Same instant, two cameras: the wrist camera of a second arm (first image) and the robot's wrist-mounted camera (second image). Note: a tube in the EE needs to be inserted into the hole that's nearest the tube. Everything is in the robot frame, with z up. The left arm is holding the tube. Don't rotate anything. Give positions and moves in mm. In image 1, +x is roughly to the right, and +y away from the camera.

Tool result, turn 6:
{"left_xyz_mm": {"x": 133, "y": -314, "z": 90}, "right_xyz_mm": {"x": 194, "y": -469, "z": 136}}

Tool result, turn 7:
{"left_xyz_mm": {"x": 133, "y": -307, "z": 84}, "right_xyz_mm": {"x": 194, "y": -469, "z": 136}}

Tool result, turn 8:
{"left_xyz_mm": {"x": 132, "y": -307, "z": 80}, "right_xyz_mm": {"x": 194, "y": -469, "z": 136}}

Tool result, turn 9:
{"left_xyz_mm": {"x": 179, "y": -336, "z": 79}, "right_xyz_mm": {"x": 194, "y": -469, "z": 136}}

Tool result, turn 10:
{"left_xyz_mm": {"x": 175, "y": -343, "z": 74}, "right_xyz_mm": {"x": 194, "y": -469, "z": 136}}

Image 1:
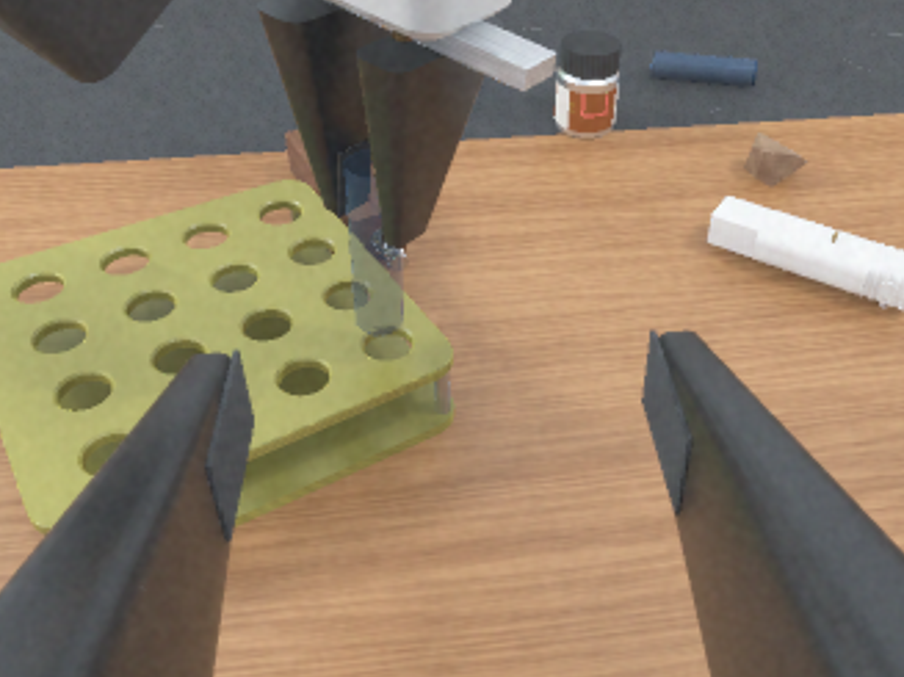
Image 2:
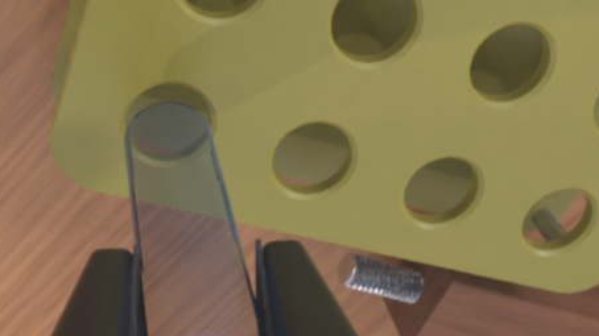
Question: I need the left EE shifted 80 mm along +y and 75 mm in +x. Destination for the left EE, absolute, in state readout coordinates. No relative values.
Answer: {"x": 250, "y": -263, "z": 74}
